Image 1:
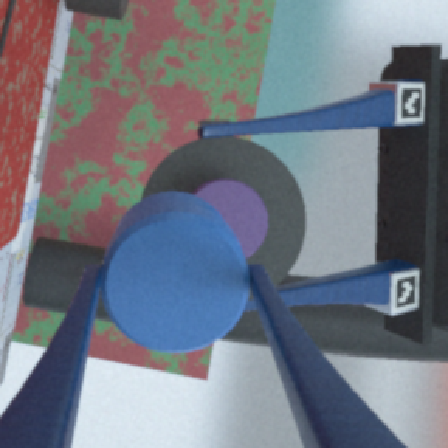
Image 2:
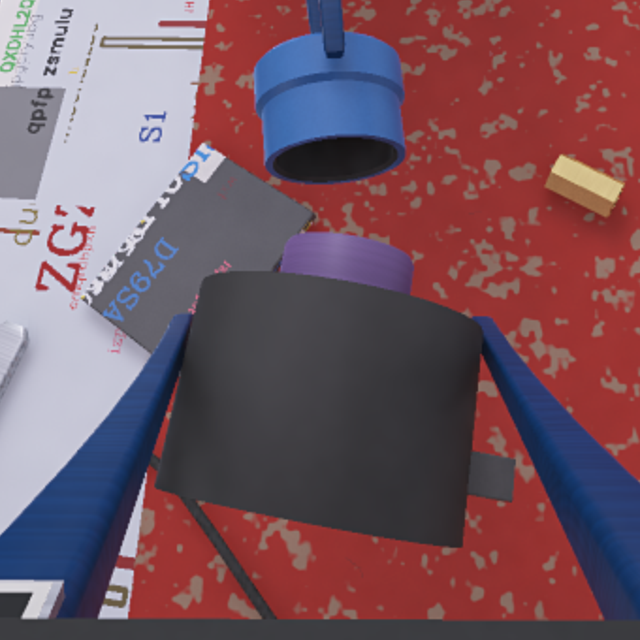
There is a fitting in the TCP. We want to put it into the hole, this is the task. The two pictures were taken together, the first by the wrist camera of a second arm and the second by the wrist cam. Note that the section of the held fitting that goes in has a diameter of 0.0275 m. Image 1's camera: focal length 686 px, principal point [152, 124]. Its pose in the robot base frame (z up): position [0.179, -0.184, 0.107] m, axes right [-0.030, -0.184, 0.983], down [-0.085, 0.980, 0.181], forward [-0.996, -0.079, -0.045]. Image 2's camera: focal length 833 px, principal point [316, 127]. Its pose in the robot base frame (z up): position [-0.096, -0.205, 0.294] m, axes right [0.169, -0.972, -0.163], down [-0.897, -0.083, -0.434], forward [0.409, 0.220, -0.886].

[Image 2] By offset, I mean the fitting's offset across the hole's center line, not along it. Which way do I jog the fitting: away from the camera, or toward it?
away

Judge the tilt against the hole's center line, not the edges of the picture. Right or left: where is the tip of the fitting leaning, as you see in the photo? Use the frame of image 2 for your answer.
right

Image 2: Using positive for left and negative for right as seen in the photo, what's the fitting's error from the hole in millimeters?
-1.2 mm
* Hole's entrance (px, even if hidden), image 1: [172, 249]
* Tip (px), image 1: [226, 221]
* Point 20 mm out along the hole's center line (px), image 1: [170, 227]
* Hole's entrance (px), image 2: [335, 161]
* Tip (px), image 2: [349, 252]
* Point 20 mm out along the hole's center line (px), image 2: [343, 241]
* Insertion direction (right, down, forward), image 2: [-0.08, -0.92, 0.38]
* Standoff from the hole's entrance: 27.2 mm
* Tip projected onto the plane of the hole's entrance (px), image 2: [338, 132]
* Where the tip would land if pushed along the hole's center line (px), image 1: [236, 250]
